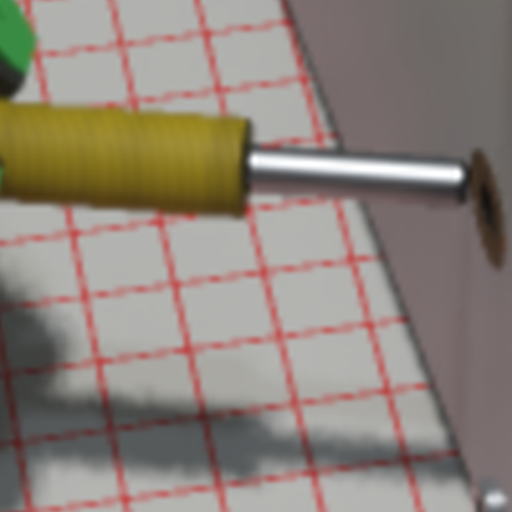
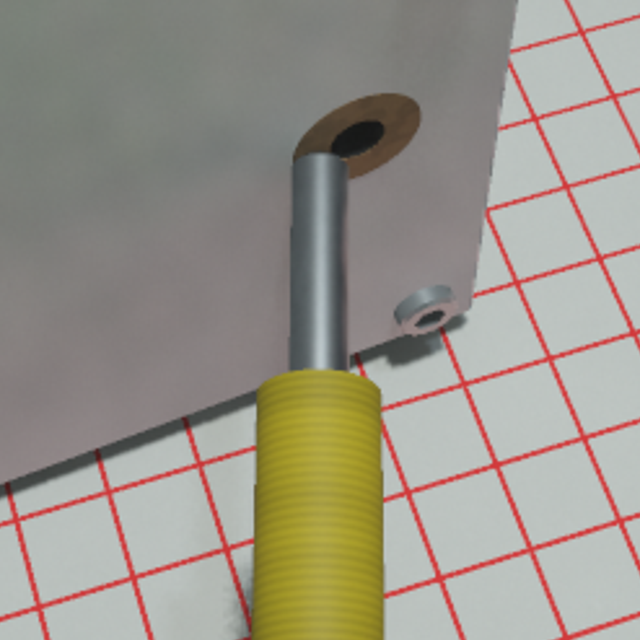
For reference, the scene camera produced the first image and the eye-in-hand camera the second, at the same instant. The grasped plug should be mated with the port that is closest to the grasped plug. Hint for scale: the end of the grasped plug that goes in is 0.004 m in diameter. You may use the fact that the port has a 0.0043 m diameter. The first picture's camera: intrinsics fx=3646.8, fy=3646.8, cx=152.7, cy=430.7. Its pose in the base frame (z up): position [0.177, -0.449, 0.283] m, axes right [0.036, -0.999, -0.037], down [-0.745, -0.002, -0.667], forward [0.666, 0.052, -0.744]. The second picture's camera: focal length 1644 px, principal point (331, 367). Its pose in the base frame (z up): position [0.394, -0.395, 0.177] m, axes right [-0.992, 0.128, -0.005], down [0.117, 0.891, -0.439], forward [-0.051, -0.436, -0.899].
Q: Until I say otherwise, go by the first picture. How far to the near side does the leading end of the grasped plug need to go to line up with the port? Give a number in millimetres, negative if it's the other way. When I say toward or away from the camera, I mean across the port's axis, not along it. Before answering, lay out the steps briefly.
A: The first picture: leading end at (468, 183), port at (488, 208)
The second picture: leading end at (319, 161), port at (357, 139)
Let g be the gap along the axis, d the offset away from the first picture's camera, and s the offset downward in the first picture
s ≈ -2.2 mm
In the first picture it looks 1.2 mm out along the axis: 0.98 g + 0.22 d = 1.2
In the second picture it looks -3.1 mm across the axis (right is positive): -0.86 d + 0.51 s = -3.1
Solving: g = 0.7 mm, d = 2.3 mm
Answer: 2.3

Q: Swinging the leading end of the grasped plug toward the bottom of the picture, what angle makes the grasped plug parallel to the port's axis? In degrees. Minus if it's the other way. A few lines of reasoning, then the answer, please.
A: Leading end at (468, 183)
30 mm back along its center line: (99, 158)
If it were straight, that would be at (102, 252)
The difference has a component of 95.2 px toward the top of the picture
At about 12.52 px/mm, that's 95.2 / 12.52 = 7.6 mm
Its back end leans asin(7.6 / 30) = 15° that way, so its leading end points toward the bottom of the picture
Answer: -15

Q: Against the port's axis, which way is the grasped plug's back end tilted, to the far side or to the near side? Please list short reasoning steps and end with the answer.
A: If it were straight, the grasped plug would be seen about 77° from end-on
It's seen about 94° from end-on
Its back end leans 94 - 77 = 17° to the far side, so its leading end points to the near side
Answer: Far side

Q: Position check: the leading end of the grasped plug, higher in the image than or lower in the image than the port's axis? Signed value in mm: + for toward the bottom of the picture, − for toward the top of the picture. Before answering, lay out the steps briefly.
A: Leading end at (468, 183), port at (488, 208)
Gap along the axis ≈ 0.7 mm
Pushed straight in, it lands at (476, 182)
Its miss has a component of 28.0 px toward the top of the picture
Scale that way ≈ 12.58 px/mm
Offset = 28.0 / 12.58 = 2.2 mm
Answer: -2.2
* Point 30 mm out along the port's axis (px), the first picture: (119, 278)
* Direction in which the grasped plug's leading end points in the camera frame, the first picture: [0.98, 0.08, -0.16]
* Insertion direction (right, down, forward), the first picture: [0.97, -0.19, 0.12]
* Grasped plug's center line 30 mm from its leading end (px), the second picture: (318, 569)
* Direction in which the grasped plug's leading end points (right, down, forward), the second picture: [0.00, -0.91, 0.41]
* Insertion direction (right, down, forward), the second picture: [-0.38, -0.83, 0.41]
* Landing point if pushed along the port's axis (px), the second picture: (316, 153)
